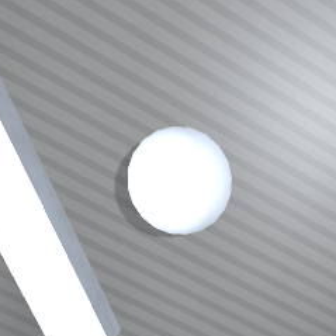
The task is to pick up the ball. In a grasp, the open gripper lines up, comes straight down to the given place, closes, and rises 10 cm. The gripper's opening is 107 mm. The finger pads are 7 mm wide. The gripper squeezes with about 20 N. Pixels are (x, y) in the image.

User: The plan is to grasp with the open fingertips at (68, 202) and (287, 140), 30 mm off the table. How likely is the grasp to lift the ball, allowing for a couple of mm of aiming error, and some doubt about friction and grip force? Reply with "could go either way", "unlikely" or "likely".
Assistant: likely
